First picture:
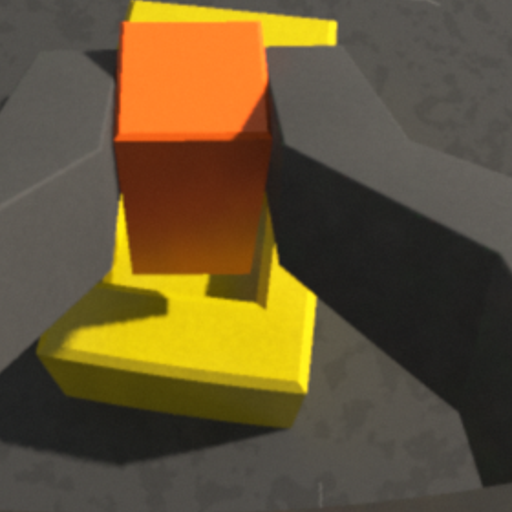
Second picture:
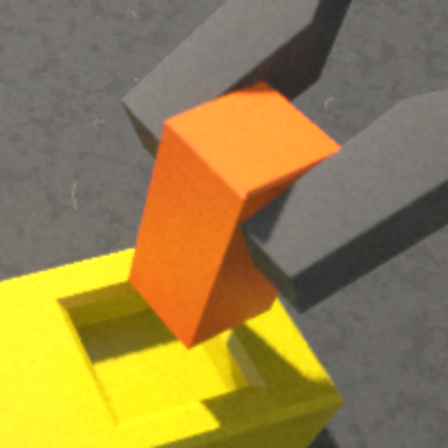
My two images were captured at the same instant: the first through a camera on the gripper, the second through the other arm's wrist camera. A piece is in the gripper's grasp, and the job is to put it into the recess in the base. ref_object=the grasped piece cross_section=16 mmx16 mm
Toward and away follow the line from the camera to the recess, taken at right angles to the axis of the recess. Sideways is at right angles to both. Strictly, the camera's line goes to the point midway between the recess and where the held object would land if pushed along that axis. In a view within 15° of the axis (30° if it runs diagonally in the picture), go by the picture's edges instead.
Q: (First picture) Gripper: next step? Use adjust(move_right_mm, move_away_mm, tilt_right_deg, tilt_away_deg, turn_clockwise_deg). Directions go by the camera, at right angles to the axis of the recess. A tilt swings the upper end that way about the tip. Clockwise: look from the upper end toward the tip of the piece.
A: adjust(0.1, 5.5, -2, -1, 10)

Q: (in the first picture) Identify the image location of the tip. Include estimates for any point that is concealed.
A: [189, 225]

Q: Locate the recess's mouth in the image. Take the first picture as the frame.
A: [190, 220]

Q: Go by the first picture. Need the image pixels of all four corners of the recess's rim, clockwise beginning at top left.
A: [131, 148], [273, 165], [256, 299], [101, 278]

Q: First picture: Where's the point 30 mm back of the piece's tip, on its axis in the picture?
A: [191, 99]

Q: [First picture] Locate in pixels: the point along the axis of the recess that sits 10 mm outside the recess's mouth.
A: [188, 189]

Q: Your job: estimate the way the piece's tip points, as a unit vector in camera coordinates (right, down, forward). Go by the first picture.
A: [-0.03, 0.64, 0.77]

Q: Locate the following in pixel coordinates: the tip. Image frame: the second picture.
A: [197, 296]

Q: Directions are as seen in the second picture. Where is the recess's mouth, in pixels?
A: [157, 341]

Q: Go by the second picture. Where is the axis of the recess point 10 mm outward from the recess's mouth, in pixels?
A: [170, 307]

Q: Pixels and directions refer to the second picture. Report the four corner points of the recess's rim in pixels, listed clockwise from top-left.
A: [66, 304], [188, 272], [253, 380], [121, 418]

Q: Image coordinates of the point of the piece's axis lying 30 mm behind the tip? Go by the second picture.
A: [246, 159]

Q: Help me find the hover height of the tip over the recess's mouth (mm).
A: 9 mm

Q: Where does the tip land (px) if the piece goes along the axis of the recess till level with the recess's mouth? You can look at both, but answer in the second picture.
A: [183, 328]

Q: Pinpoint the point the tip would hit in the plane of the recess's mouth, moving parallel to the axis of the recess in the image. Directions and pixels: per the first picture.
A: [191, 252]

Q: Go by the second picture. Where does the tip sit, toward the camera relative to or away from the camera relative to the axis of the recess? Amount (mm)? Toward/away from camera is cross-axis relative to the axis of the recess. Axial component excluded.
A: away, 4 mm
